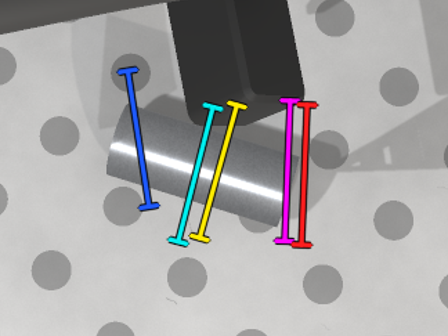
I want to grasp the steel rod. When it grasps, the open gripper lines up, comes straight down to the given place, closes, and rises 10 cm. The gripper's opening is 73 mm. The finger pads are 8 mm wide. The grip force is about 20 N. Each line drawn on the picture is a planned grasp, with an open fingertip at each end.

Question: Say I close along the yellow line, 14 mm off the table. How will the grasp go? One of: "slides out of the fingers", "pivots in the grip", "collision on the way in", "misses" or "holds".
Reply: holds
